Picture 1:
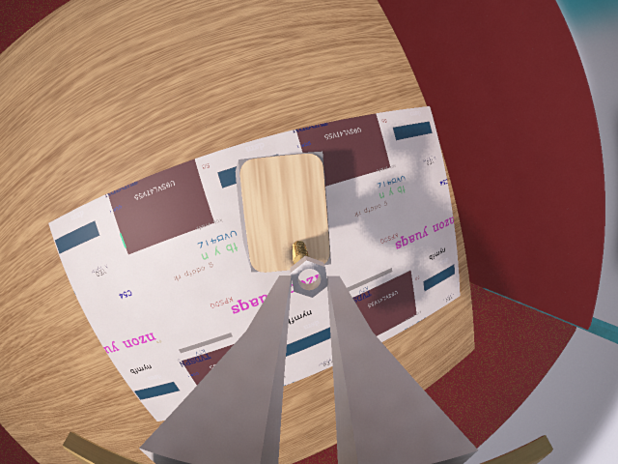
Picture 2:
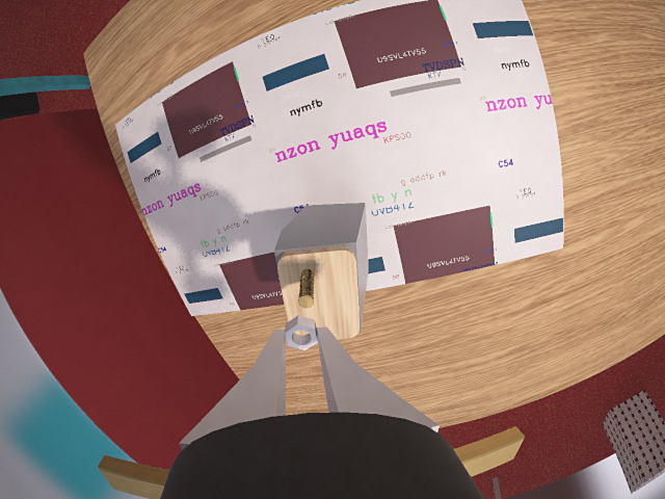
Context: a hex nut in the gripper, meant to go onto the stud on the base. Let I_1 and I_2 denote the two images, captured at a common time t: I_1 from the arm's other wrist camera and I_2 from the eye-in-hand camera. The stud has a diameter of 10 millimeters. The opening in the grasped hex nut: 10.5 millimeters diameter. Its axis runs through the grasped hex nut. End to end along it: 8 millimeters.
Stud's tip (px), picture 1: [301, 262]
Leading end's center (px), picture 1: [308, 273]
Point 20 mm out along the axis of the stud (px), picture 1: [304, 273]
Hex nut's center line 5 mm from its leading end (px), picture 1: [308, 277]
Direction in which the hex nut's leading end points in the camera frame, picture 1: [-0.08, -0.17, 0.98]
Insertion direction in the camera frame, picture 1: [-0.08, -0.17, 0.98]
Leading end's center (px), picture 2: [301, 328]
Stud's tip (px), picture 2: [306, 302]
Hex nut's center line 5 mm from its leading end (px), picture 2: [301, 333]
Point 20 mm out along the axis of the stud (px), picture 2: [305, 321]
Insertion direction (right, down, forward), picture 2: [-0.05, -0.38, 0.92]
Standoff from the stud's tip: 24.7 mm
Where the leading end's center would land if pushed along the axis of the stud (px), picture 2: [303, 303]
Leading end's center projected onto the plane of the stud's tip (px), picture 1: [304, 259]
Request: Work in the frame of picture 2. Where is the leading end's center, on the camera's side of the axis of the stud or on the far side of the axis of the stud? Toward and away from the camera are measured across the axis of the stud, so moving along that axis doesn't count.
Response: Far side
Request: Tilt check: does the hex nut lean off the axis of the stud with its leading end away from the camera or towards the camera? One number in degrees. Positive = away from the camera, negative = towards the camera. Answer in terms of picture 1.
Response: 0.0
